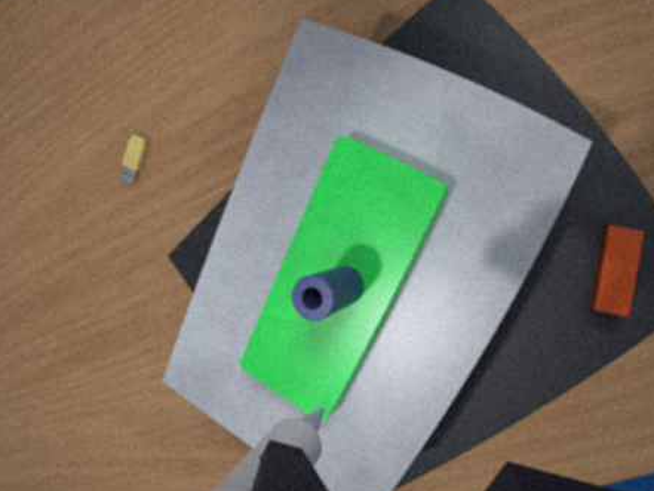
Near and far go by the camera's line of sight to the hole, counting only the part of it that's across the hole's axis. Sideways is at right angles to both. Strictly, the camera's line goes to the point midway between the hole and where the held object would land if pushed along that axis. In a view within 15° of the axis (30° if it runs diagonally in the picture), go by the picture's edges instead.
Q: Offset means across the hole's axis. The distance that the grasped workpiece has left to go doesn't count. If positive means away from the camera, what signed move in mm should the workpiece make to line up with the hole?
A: +16 mm
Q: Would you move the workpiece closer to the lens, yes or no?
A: No
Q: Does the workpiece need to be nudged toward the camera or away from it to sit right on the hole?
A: Away from it
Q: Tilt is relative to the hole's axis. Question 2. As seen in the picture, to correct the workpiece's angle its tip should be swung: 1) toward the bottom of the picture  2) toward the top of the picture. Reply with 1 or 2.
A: 1
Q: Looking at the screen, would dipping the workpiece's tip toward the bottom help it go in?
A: Yes
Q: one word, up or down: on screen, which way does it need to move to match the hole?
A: up
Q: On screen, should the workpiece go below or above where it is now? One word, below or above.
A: above
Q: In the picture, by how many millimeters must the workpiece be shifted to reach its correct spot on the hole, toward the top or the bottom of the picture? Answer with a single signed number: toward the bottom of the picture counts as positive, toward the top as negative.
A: -32 mm
